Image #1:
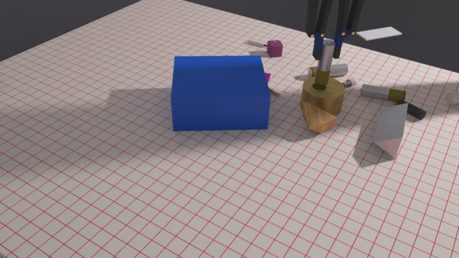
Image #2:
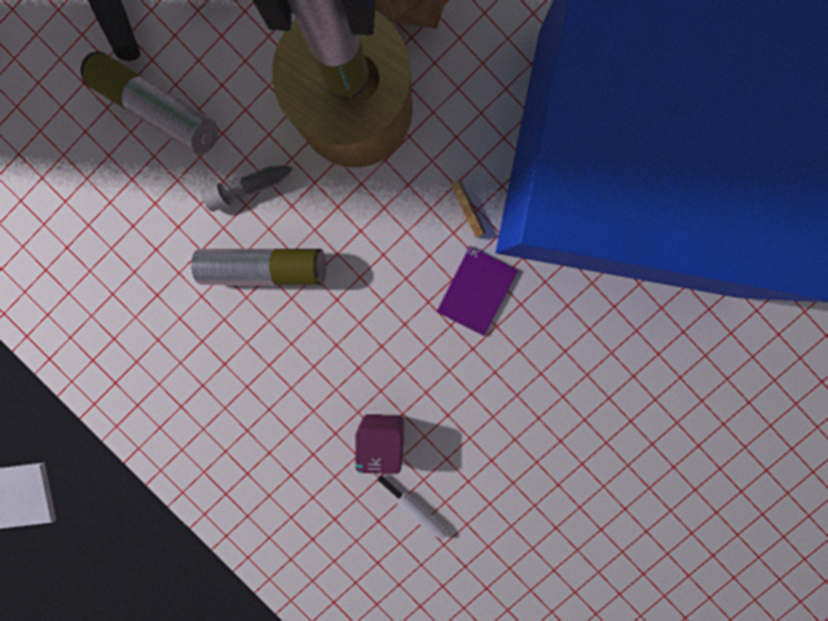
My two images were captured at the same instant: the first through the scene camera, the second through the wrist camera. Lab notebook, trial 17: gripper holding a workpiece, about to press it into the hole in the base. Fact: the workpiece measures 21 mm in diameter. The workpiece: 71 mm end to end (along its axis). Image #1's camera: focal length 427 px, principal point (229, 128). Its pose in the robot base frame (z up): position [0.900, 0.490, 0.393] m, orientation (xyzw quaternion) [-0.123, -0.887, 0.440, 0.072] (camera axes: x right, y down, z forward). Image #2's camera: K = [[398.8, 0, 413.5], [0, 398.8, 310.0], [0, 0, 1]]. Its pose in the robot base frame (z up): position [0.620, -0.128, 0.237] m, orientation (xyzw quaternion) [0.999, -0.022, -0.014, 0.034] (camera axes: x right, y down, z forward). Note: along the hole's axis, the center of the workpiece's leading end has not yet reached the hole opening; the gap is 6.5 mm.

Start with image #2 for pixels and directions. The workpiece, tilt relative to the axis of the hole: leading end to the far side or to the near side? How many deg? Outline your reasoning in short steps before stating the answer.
Leading end at (346, 76)
30 mm back along its center line: (331, 33)
If it were straight, that would be at (331, 36)
The difference has a component of 2.5 px to the far side
At about 2.66 px/mm, that's 2.5 / 2.66 = 0.9 mm
Its tail end leans asin(0.9 / 30) = 2° that way, so its leading end points to the near side
So: Near side, 2 degrees

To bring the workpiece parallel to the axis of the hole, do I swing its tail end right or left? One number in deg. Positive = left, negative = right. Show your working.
Leading end at (346, 76)
30 mm back along its center line: (331, 33)
If it were straight, that would be at (331, 36)
The difference has a component of 1.6 px right
At about 2.56 px/mm, that's 1.6 / 2.56 = 0.6 mm
Its tail end leans asin(0.6 / 30) = 1° that way, so its leading end points left
So: 1

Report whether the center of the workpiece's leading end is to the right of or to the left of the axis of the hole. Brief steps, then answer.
Leading end at (346, 76), hole at (355, 78)
Gap along the axis ≈ 6.5 mm
Pushed straight in, it lands at (348, 83)
Its miss has a component of 7.8 px left
Scale that way ≈ 2.08 px/mm
Offset = 7.8 / 2.08 = 3.8 mm
So: Left

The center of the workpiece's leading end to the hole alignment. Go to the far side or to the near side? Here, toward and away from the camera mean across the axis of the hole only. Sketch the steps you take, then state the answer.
Image #2: leading end at (346, 76), hole at (355, 78)
Image #1: leading end at (321, 82), hole at (319, 86)
Let g be the gap along the axis, d the offset away from image #2's camera, and s the offset to the right in image #2
s ≈ -3.8 mm
In image #2 it looks 2.1 mm out along the axis: 0.46 g + 0.89 d + 0.02 s = 2.1
In image #1 it looks 7.4 mm out along the axis: 0.86 g - 0.34 d - 0.38 s = 7.4
Solving: g = 6.6 mm, d = -0.9 mm
So: Far side

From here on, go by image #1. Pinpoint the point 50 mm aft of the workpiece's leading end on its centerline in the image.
(326, 54)

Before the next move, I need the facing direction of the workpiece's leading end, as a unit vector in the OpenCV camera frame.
[-0.02, 0.77, 0.63]

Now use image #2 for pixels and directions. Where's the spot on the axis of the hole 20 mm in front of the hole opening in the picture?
(347, 54)

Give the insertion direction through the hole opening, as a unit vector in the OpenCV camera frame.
[0.03, -0.07, 1.00]

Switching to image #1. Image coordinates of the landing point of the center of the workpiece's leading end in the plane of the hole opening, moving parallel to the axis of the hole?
(320, 85)

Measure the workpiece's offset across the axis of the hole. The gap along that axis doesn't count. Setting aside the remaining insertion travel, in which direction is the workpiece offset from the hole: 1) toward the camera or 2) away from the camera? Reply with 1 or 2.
2

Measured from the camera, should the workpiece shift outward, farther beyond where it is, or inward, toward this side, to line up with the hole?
Inward
